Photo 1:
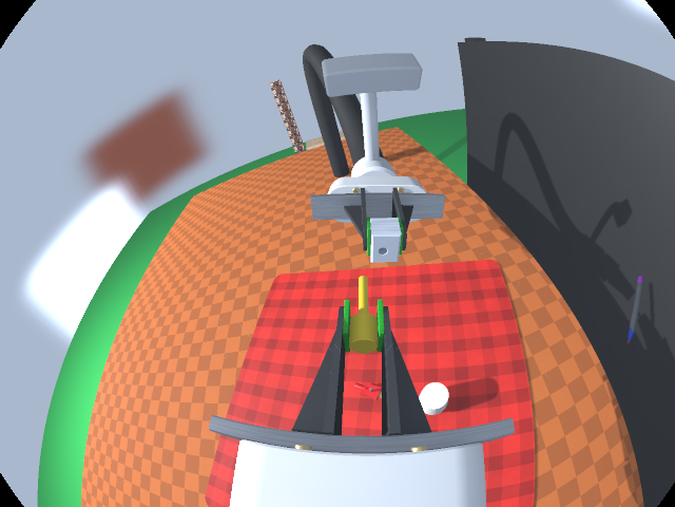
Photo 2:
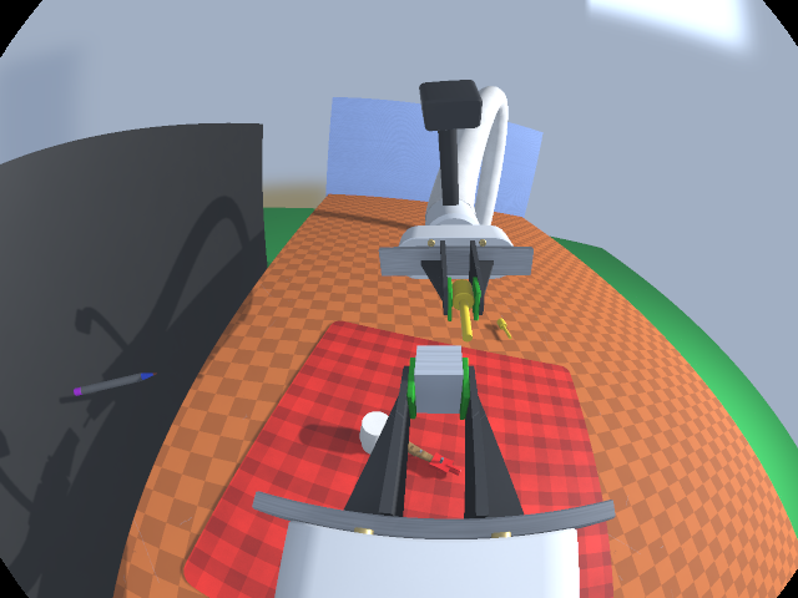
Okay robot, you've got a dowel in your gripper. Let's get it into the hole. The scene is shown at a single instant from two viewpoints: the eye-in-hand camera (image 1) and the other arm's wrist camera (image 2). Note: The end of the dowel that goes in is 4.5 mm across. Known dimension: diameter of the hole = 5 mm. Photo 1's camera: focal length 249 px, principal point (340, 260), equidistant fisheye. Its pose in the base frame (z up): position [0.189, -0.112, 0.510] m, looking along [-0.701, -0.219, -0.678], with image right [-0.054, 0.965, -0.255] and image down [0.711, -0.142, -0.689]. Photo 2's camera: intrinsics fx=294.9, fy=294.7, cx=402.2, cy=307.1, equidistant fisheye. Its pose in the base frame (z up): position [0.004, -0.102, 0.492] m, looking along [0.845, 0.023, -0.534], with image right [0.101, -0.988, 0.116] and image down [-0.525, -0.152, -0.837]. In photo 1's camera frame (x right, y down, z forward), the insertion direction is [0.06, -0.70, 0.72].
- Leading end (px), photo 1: (363, 279)
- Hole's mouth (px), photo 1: (382, 251)
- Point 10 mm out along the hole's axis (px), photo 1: (384, 264)
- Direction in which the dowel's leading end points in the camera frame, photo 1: [0.06, -0.63, 0.78]
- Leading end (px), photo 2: (467, 338)
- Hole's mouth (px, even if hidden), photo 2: (442, 366)
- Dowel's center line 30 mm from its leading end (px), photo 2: (462, 298)
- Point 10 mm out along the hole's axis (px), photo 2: (442, 349)
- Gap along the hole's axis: 19 mm
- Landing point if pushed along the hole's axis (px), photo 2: (470, 368)
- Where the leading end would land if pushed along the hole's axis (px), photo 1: (362, 253)
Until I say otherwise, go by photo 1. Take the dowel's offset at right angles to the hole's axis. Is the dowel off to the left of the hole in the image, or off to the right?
It's off to the left.
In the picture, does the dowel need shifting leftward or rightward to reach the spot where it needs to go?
It needs shifting rightward.
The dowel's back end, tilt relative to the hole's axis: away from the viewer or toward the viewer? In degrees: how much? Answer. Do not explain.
Toward, 5°
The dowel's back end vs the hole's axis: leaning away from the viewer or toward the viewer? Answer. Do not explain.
Toward
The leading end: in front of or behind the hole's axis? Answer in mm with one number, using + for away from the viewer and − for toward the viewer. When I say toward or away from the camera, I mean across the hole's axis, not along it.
+1
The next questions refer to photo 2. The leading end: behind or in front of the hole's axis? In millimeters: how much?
Behind, 2 mm
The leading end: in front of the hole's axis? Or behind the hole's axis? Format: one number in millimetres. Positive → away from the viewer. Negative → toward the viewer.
+2
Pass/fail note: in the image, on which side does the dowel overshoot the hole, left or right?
Right
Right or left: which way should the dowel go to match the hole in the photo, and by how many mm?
Left, 11 mm
